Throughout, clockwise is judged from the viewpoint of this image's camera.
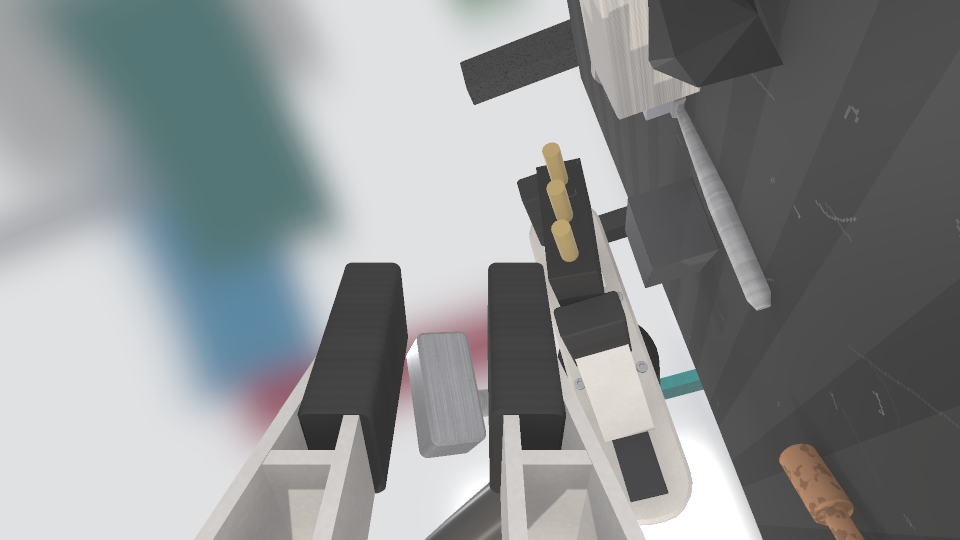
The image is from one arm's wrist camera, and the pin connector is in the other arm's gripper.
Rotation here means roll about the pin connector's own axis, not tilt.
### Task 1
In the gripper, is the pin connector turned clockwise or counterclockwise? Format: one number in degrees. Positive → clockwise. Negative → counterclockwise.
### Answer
9
